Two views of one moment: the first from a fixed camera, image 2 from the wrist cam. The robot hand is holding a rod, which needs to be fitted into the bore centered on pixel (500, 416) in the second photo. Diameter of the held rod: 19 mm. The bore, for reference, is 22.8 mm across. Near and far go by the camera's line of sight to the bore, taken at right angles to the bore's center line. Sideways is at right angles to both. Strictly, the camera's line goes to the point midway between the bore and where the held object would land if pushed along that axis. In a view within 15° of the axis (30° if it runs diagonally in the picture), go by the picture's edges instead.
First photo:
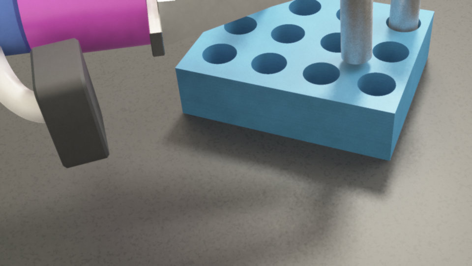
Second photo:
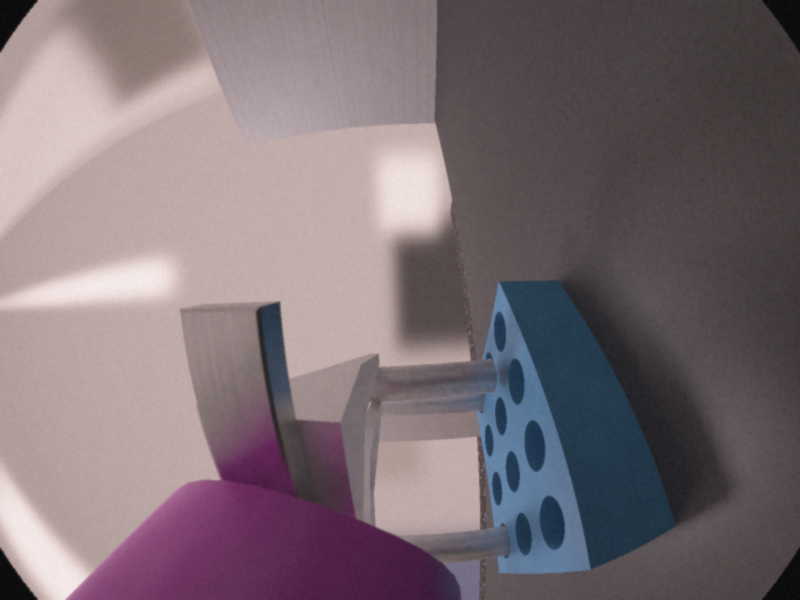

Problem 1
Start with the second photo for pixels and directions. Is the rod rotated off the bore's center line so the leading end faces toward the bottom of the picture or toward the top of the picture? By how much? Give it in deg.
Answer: Up, 2 degrees
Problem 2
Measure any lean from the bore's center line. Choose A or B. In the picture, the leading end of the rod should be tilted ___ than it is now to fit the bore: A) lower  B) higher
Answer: A
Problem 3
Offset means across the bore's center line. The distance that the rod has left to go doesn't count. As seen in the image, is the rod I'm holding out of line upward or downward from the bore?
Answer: upward
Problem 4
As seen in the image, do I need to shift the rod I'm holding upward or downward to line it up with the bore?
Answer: downward
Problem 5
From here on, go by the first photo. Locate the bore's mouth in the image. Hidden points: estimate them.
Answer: [337, 42]
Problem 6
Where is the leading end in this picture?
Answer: [356, 55]
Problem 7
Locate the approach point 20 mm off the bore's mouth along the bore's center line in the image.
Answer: [338, 15]
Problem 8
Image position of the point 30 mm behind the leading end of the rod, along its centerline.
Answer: [356, 13]
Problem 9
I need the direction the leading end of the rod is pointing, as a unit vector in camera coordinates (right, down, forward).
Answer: [0.12, 0.74, 0.67]
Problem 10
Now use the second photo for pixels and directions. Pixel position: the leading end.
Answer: [491, 375]
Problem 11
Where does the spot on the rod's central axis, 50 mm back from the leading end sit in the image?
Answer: [401, 383]
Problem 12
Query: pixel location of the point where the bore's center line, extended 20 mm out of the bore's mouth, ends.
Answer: [466, 419]
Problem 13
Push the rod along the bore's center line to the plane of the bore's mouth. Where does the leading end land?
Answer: [500, 375]
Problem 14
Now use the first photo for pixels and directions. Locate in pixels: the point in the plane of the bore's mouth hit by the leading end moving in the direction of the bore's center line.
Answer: [356, 62]
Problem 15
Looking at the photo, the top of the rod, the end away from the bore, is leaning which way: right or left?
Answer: left
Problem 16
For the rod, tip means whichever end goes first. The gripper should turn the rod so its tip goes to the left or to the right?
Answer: So the tip goes to the left.
